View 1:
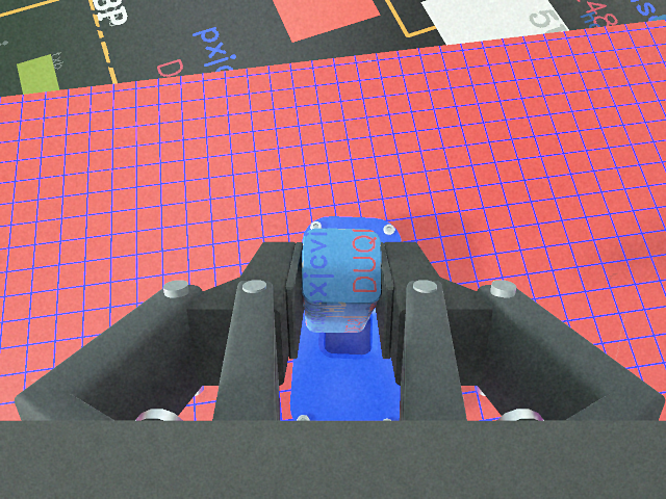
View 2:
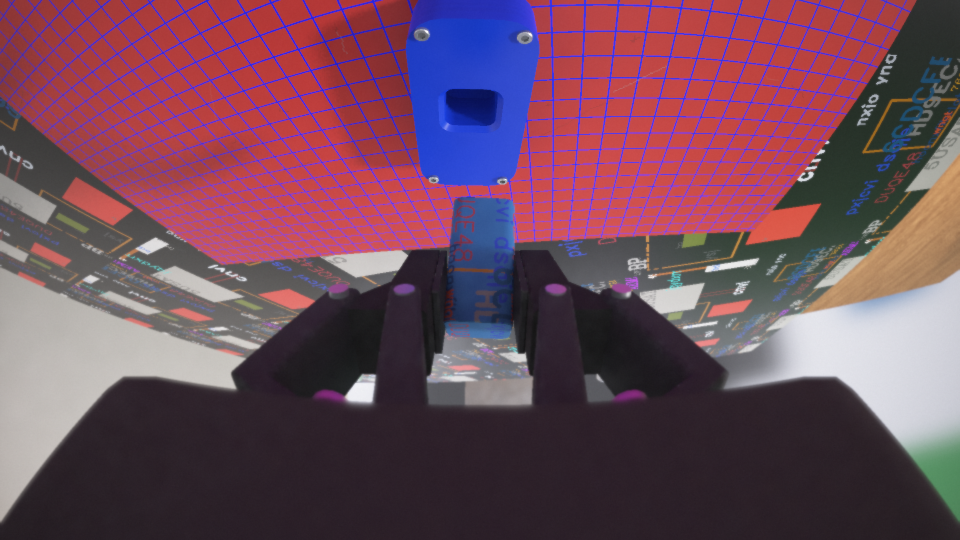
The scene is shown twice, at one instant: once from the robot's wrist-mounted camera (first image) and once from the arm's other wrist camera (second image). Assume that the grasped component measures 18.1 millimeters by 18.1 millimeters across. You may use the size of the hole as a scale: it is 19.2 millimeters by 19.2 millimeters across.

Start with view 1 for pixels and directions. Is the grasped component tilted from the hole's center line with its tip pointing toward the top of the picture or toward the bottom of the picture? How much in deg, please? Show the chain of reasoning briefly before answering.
Tip at (335, 303)
30 mm back along its center line: (340, 273)
If it were straight, that would be at (334, 274)
The difference has a component of 0.2 px toward the top of the picture
At about 3.94 px/mm, that's 0.2 / 3.94 = 0.1 mm
Its back end leans asin(0.1 / 30) = 0° that way
Answer: 0°
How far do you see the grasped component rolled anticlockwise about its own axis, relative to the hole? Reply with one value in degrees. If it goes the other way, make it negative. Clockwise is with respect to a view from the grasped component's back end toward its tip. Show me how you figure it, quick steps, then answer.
Across its tip, its midline runs from (305, 302) to (365, 303)
Matched to the hole, that would run from (306, 301) to (365, 304)
So it's rolled about 2° anticlockwise
Answer: 2
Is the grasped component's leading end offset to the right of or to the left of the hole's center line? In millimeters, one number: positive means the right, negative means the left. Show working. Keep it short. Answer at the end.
Tip at (335, 303), hole at (348, 328)
Gap along the axis ≈ 43.4 mm
Pushed straight in, it lands at (336, 328)
Its miss has a component of 11.9 px to the left
Scale that way ≈ 2.53 px/mm
Offset = 11.9 / 2.53 = 4.7 mm
Answer: -4.7
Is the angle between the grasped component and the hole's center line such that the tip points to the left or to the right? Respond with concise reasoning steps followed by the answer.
Tip at (335, 303)
30 mm back along its center line: (340, 273)
If it were straight, that would be at (334, 274)
The difference has a component of 5.8 px to the right
At about 4.13 px/mm, that's 5.8 / 4.13 = 1.4 mm
Its back end leans asin(1.4 / 30) = 3° that way, so its tip points to the left
Answer: Left
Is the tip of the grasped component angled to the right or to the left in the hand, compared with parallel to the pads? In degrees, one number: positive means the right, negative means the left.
-3
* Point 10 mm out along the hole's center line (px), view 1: (349, 324)
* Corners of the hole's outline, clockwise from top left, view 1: (325, 304), (373, 306), (372, 354), (322, 352)
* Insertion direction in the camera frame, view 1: [0.00, 0.32, 0.95]
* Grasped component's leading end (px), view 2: (483, 212)
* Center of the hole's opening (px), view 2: (470, 111)
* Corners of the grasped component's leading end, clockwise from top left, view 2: (452, 195), (515, 198), (511, 228), (456, 225)
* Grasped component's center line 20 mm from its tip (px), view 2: (480, 273)
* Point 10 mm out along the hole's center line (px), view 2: (470, 131)
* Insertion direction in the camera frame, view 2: [0.00, -0.92, 0.38]
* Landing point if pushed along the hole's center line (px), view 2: (483, 111)
